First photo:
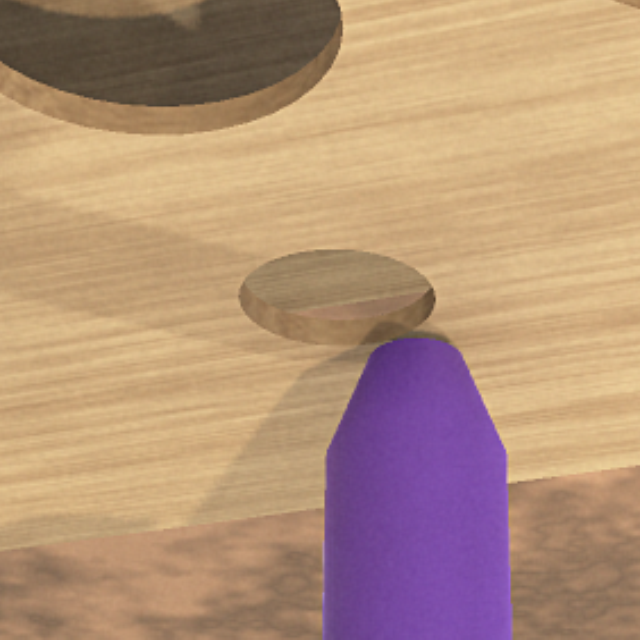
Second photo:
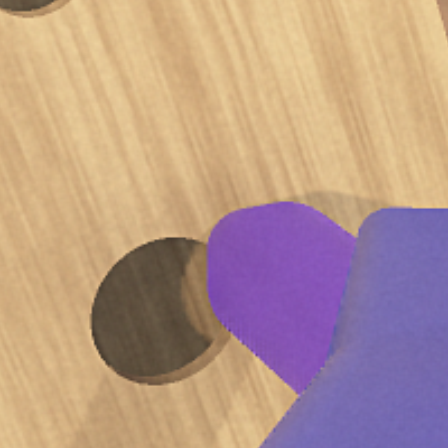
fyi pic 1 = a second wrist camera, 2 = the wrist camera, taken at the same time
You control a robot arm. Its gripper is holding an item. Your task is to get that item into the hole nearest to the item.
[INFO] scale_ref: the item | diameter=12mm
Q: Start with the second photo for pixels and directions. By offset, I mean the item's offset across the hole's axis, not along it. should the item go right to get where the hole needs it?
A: no
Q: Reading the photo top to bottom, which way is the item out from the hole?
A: Toward the top
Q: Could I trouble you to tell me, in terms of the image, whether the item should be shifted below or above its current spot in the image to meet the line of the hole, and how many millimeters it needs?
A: Below, 5.1 mm
